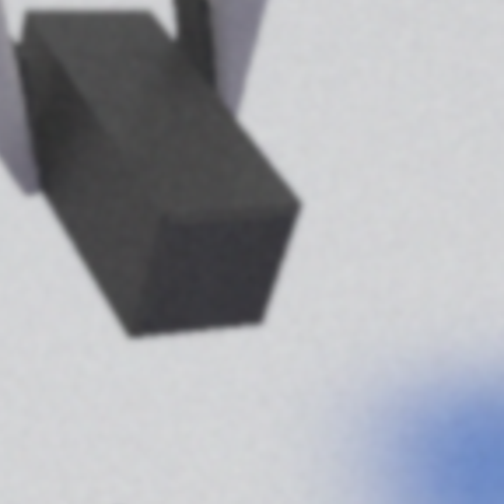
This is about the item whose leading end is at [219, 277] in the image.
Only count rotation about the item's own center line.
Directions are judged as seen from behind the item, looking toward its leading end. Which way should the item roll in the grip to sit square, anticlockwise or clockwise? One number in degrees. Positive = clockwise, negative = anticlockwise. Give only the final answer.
+20
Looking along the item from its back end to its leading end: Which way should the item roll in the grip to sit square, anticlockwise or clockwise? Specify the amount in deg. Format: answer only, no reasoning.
clockwise, 20°
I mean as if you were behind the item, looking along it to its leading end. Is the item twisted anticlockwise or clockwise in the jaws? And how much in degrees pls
anticlockwise, 20°
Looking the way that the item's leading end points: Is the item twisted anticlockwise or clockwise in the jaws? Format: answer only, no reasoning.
anticlockwise
